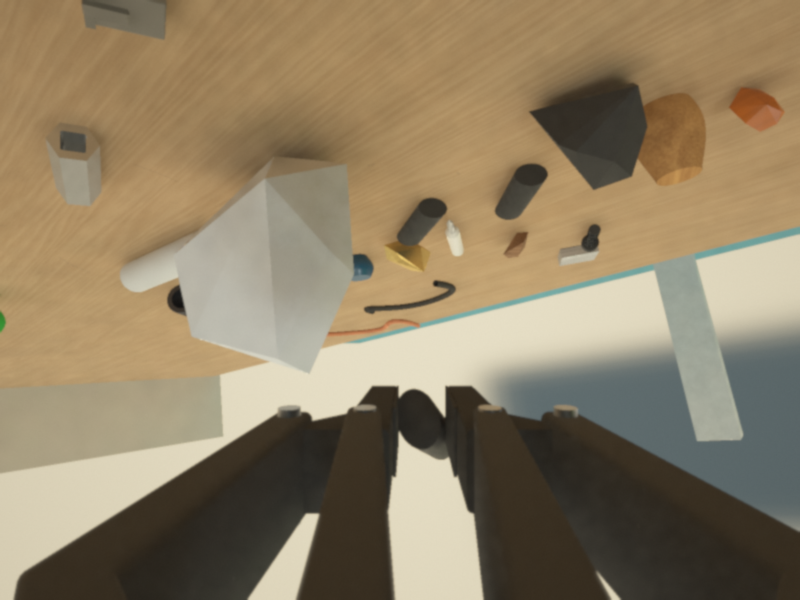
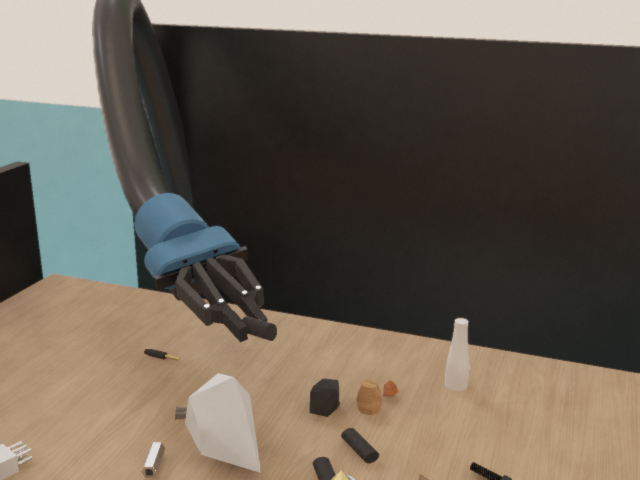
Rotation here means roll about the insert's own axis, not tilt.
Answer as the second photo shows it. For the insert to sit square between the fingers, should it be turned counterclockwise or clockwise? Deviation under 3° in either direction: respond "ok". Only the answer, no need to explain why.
Counterclockwise
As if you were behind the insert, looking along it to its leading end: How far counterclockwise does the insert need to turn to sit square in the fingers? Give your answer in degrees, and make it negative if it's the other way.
-18
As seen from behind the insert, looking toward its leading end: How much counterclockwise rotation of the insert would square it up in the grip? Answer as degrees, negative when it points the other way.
-18
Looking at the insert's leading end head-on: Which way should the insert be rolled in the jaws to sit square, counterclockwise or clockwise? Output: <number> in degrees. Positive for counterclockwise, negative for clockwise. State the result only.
+18
